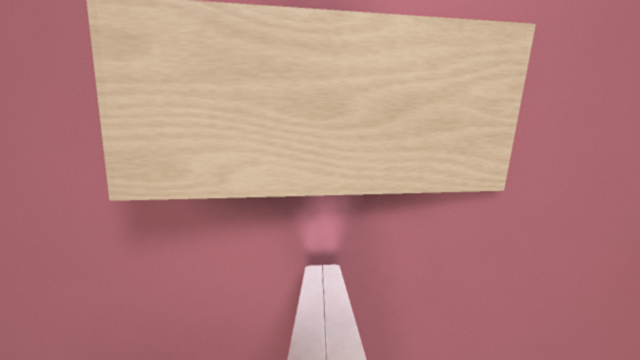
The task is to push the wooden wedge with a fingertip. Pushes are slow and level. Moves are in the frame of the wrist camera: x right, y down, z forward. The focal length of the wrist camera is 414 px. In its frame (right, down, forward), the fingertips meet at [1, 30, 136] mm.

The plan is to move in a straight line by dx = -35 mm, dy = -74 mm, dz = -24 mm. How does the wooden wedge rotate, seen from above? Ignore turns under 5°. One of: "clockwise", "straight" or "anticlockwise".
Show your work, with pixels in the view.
The push goes from [322, 271] to [192, 15].
In the view, it goes mostly up.
The center of mass is at [277, 103].
The push's line passes left of the center of mass.
Pushing up, left of the center of mass, turns it clockwise.
Answer: clockwise
